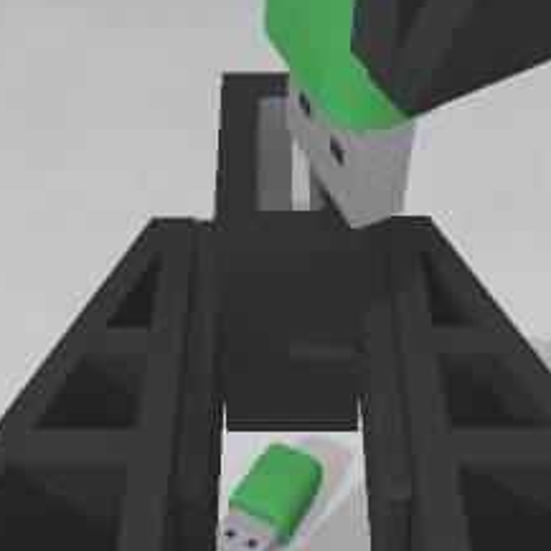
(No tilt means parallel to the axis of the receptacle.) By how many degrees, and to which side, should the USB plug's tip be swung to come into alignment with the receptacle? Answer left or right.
2.4 degrees, right
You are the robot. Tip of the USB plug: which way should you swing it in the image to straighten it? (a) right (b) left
a
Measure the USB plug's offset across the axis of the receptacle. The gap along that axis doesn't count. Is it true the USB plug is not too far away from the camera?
Yes
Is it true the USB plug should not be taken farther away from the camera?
No
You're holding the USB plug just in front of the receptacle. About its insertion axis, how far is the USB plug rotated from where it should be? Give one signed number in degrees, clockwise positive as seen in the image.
-25.4°
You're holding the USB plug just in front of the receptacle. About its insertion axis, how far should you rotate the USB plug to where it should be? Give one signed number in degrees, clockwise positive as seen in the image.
+25.4°
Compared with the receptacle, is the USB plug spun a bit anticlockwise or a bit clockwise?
anticlockwise
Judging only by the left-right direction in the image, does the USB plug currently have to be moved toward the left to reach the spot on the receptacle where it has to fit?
Yes
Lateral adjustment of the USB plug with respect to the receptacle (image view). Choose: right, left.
Left
